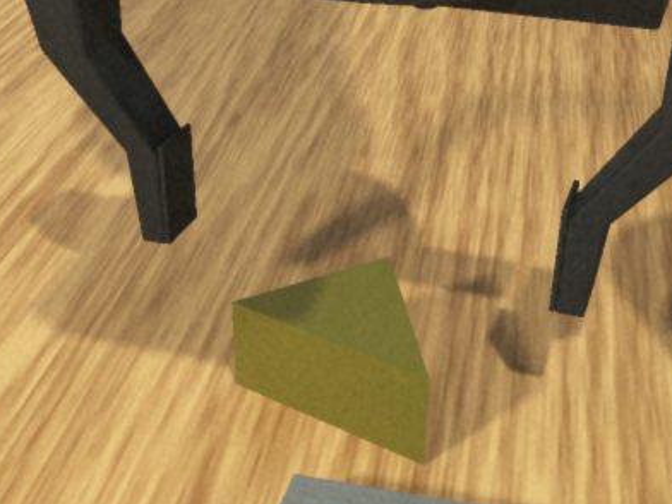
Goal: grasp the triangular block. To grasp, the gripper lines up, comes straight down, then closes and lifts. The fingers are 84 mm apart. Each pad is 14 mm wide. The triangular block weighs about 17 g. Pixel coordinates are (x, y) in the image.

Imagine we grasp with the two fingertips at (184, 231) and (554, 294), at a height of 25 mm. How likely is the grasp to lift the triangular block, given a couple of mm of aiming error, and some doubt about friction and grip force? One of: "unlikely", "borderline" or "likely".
unlikely
